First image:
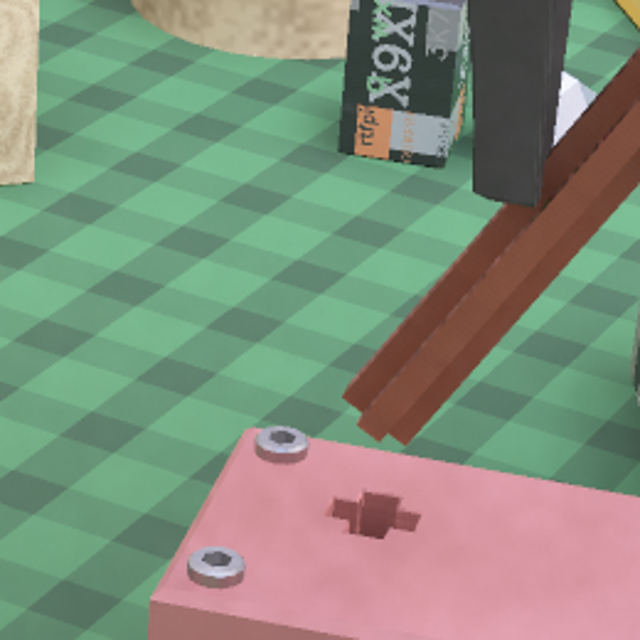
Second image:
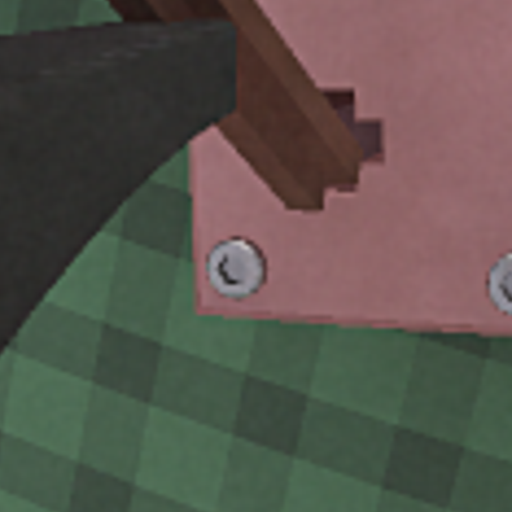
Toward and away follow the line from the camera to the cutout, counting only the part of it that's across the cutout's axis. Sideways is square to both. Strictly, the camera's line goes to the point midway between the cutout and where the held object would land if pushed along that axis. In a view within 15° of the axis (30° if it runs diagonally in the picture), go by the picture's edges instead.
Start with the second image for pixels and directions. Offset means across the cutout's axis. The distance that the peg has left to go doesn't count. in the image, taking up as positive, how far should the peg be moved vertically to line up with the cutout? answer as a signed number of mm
+1.3 mm
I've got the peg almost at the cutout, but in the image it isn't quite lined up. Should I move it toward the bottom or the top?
top
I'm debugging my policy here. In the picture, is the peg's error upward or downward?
Downward
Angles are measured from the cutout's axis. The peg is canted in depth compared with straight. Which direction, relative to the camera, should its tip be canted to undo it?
Toward the camera
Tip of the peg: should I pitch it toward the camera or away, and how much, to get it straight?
Toward, 14°
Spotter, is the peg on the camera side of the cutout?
Yes
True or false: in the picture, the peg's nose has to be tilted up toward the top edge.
True
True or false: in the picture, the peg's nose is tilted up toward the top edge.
False
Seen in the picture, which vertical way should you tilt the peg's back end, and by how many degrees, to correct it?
Down, 28°
